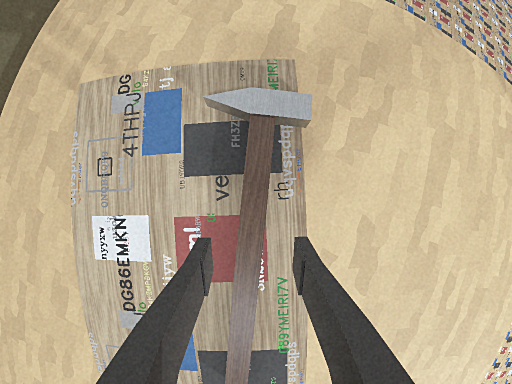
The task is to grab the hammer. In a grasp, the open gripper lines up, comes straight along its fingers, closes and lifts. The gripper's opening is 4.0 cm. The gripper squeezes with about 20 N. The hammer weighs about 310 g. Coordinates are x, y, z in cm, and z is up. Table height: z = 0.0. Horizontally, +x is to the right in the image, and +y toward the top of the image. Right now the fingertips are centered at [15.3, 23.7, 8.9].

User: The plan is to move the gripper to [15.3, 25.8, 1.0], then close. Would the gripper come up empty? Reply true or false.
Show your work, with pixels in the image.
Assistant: Open fingertips: [227, 208] and [277, 208]
Their height above the table: 1.0 cm
Way in: clear.
The fingers overlap it by 1.1 cm from their tips.
Width at the pads: 2.1 cm
Once gripped, the pads press on it head-on.
Weight: about 310 g
Center of mass: [264, 130]
The pads can hold that.
Answer: false

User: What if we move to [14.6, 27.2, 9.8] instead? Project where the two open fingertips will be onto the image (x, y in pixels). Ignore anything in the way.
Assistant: [194, 181] and [281, 180]

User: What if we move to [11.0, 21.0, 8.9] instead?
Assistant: [135, 298] and [207, 303]

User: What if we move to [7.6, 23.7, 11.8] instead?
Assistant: [50, 254] and [117, 262]

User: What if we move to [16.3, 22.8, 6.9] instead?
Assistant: [235, 263] and [305, 261]

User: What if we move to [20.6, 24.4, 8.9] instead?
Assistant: [318, 239] and [389, 236]

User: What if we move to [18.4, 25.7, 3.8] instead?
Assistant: [268, 211] and [326, 210]

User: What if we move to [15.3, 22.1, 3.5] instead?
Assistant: [224, 261] and [281, 261]
